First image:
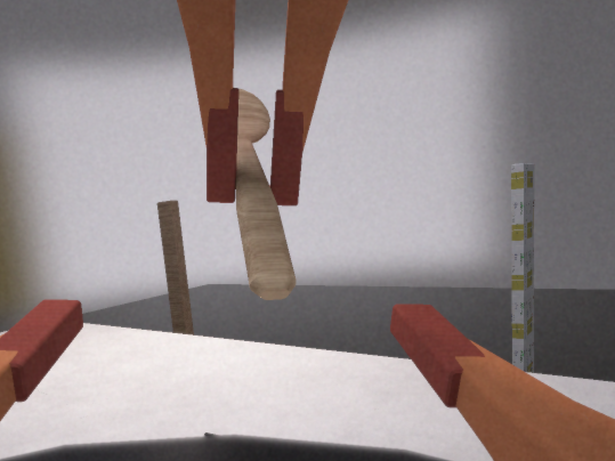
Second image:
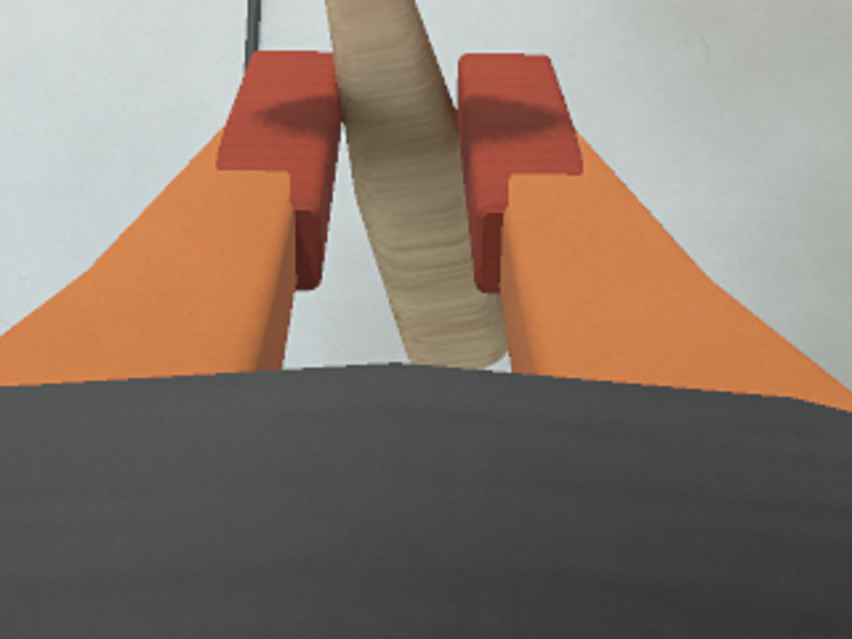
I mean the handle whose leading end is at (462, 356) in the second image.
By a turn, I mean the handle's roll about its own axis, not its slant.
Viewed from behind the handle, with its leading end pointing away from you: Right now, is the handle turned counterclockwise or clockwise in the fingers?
Counterclockwise
